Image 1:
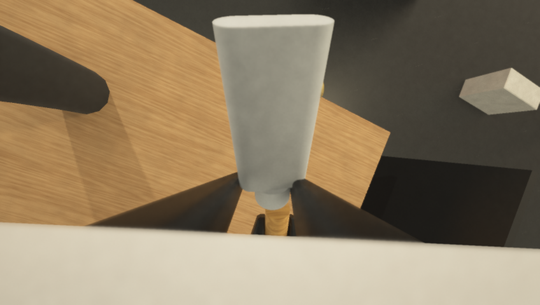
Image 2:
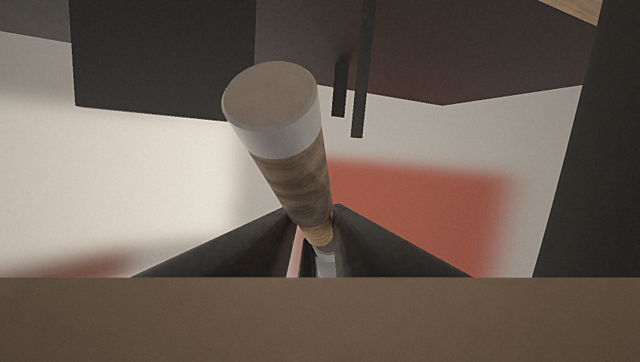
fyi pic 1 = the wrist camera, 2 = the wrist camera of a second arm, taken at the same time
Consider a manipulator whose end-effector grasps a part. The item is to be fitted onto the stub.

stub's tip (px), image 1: (277, 208)
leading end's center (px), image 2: (328, 238)
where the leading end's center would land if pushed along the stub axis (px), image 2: (326, 231)
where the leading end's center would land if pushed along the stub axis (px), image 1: (271, 208)
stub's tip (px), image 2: (319, 231)
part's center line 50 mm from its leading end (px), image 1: (273, 117)
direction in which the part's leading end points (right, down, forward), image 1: [-0.01, 0.72, 0.69]

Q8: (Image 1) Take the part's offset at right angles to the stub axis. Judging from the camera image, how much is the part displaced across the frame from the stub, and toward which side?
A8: 4 mm toward the left

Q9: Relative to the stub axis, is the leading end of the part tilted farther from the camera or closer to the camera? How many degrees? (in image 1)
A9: farther, 5°
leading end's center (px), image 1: (272, 194)
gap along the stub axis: 13 mm
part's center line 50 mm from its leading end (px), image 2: (335, 262)
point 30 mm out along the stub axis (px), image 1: (280, 171)
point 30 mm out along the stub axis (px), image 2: (324, 245)
